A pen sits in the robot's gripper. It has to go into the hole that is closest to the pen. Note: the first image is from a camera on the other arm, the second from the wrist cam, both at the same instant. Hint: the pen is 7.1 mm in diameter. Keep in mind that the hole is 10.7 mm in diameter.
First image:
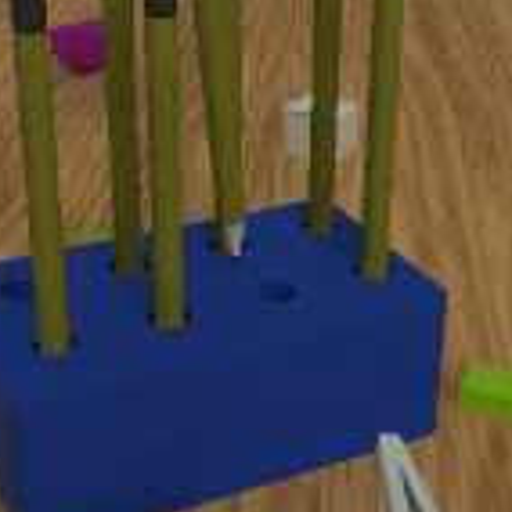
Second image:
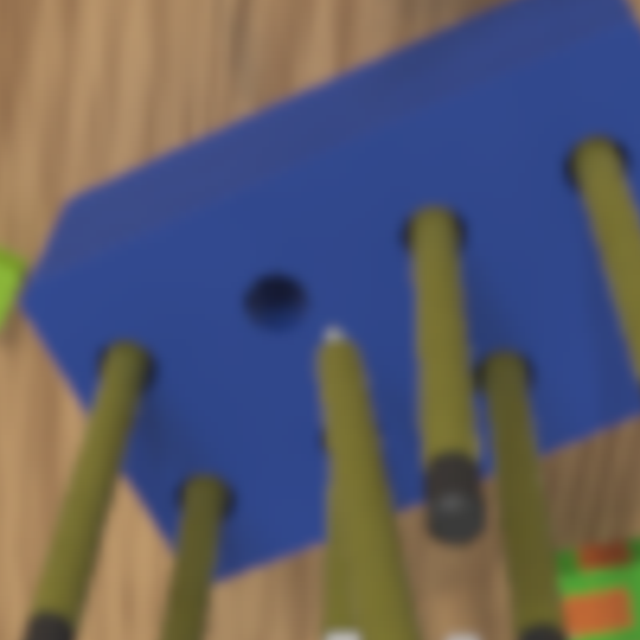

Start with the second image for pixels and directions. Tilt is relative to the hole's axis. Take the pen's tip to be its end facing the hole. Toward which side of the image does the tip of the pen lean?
Left

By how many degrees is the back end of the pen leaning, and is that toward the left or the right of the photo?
5°, toward the right.

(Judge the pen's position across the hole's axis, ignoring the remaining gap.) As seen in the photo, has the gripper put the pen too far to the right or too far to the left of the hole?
It has put it too far to the right.

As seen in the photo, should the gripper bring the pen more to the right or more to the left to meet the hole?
It should bring it more to the left.

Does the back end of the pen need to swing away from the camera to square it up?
Yes

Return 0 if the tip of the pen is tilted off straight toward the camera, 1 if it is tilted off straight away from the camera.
1
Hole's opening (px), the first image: [275, 292]
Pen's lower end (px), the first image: [237, 266]
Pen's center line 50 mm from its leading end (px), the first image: [217, 76]
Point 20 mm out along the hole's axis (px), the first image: [276, 219]
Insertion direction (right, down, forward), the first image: [0.00, 0.91, 0.41]
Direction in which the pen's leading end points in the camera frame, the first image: [0.09, 0.88, 0.47]
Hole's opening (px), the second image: [276, 303]
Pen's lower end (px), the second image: [333, 326]
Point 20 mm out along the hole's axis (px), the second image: [269, 359]
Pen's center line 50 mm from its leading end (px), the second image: [358, 468]
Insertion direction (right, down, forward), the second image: [-0.06, -0.42, 0.91]
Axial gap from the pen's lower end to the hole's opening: 6.8 mm
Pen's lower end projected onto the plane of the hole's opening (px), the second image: [334, 308]
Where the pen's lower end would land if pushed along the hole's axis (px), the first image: [237, 290]
